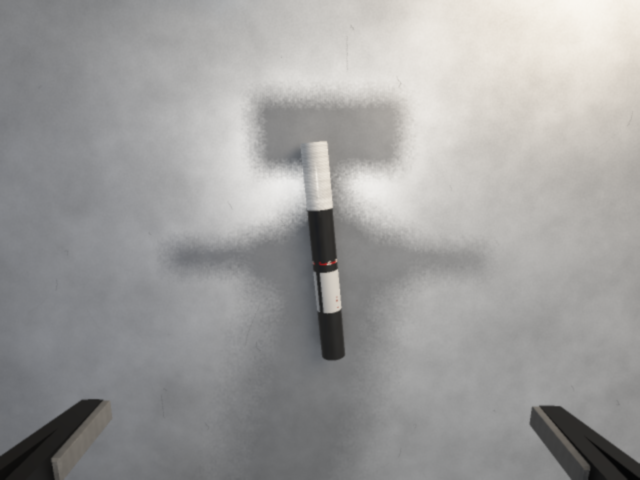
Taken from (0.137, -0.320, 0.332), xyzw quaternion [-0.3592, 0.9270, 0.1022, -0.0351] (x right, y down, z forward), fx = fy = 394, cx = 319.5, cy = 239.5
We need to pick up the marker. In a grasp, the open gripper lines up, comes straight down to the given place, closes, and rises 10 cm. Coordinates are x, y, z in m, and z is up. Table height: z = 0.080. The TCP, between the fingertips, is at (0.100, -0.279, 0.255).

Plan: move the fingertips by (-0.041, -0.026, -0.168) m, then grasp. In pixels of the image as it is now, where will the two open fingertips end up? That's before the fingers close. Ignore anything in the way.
(324, 254) and (468, 256)

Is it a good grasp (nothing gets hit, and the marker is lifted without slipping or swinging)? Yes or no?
No
